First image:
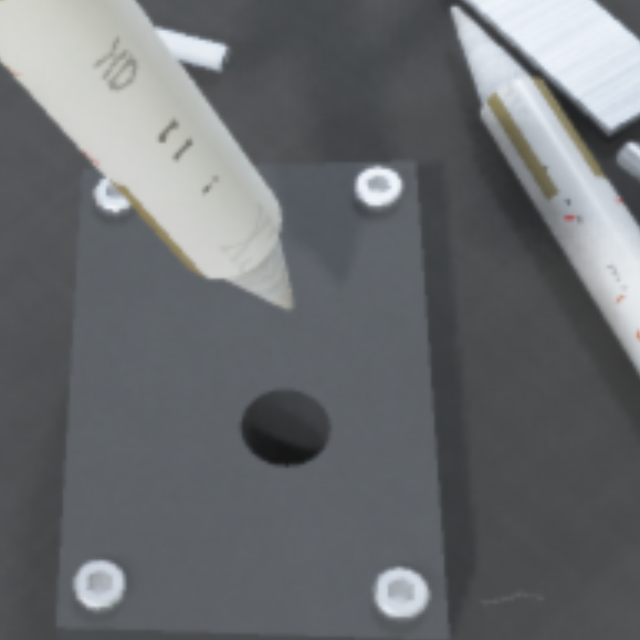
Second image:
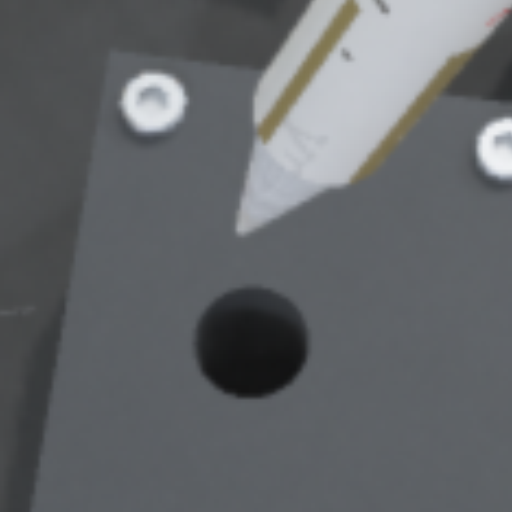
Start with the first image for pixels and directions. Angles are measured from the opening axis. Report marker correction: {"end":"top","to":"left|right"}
{"end":"top","to":"right"}
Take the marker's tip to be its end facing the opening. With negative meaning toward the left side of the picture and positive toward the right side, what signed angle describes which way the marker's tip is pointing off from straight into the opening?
+17°
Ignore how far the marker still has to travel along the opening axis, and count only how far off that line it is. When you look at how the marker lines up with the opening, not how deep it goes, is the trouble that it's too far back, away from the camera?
No
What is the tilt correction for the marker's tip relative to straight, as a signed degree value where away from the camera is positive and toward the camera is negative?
-12°
